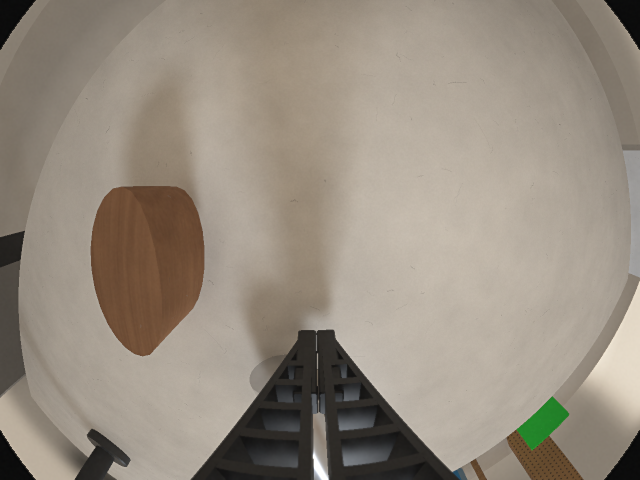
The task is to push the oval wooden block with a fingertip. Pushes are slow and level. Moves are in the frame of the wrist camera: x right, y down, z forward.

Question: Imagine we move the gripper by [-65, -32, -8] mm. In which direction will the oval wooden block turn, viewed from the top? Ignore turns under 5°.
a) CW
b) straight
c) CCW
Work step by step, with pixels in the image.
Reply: The push goes from [316, 340] to [176, 272].
In the image, it goes mostly left.
The center of mass is at [148, 268]. Projected to the push's height, it's at [160, 262].
The push's line passes through the center of mass.
Pushing left, through the center of mass, slides it with almost no turn.
Answer: b
